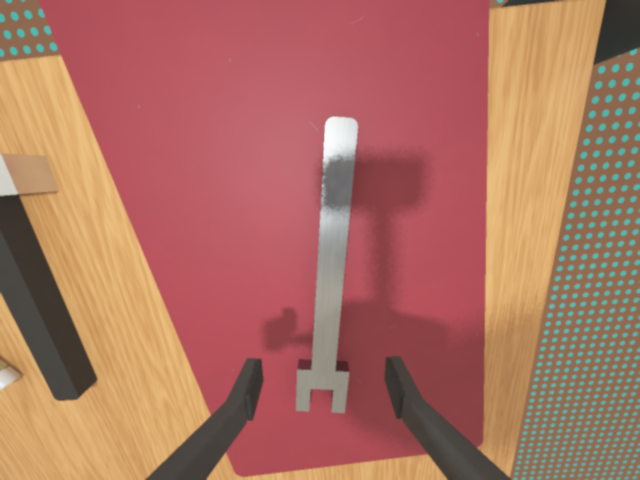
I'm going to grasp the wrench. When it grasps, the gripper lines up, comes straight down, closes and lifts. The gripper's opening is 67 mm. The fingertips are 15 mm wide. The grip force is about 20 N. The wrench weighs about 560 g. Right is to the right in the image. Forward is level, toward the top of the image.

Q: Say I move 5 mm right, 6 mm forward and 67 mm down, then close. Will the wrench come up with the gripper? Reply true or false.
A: true

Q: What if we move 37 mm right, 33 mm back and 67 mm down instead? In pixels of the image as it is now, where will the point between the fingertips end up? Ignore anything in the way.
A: (366, 337)

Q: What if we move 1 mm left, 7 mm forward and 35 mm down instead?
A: (321, 319)

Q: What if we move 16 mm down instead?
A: (323, 348)

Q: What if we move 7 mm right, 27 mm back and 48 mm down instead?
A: (331, 347)

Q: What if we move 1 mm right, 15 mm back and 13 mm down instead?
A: (324, 370)

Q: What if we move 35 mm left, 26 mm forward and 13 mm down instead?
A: (261, 313)

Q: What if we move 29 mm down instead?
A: (323, 333)

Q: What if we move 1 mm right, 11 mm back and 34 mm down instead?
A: (324, 342)
